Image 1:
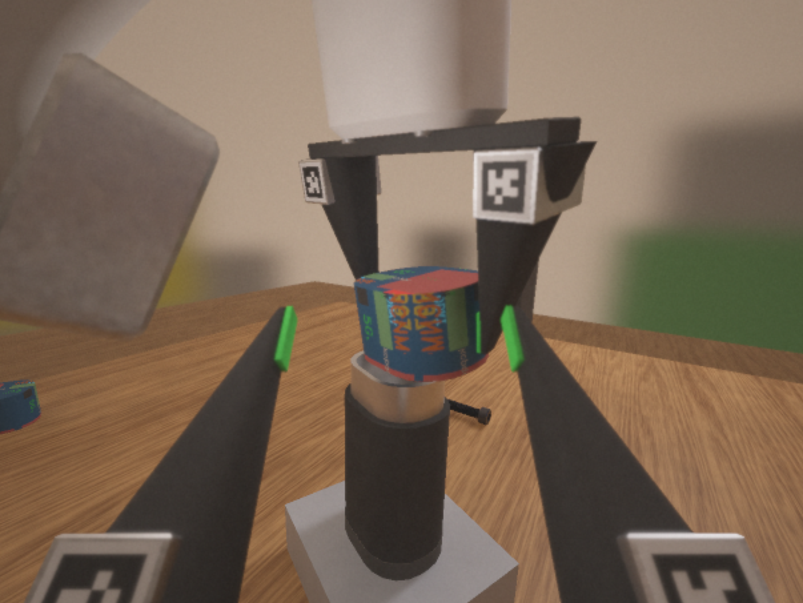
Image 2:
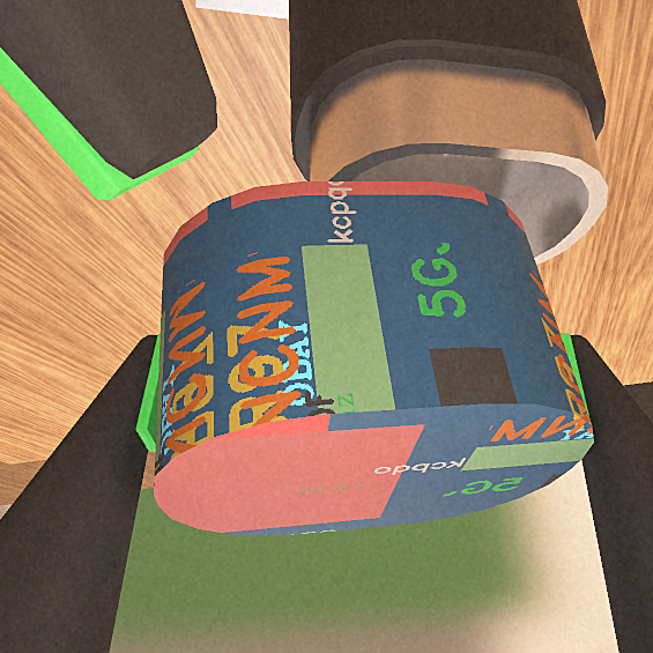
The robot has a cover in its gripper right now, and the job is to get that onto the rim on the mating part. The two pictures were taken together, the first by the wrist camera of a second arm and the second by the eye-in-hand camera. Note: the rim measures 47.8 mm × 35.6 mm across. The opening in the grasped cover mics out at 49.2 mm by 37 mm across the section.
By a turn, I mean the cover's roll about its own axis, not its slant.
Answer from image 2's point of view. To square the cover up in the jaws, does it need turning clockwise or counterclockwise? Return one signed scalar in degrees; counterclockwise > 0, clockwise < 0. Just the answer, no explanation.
+7.3
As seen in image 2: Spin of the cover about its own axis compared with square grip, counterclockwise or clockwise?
clockwise
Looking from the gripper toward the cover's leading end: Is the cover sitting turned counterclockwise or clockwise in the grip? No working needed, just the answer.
clockwise
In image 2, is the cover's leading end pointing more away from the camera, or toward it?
away
